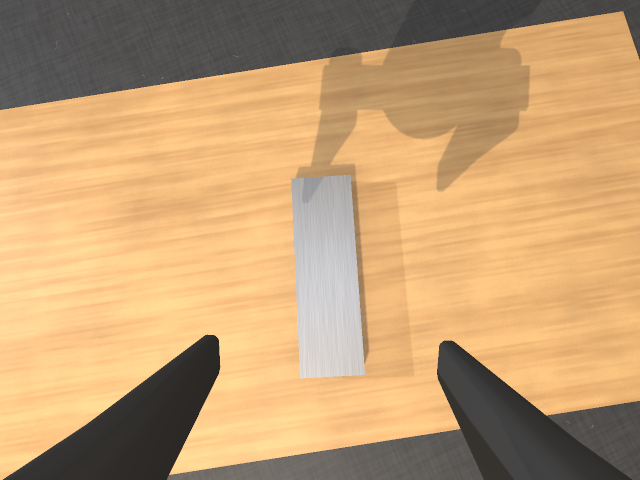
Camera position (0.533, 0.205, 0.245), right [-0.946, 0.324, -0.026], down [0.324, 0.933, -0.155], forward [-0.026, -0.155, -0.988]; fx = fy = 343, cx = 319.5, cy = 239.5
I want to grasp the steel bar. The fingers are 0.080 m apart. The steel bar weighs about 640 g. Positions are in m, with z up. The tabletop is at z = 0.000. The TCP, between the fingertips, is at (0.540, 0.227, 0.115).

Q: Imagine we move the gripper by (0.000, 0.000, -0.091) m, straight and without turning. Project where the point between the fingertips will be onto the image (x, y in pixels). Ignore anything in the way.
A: (328, 330)

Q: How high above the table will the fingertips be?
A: 0.023 m

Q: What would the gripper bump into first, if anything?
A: Nothing
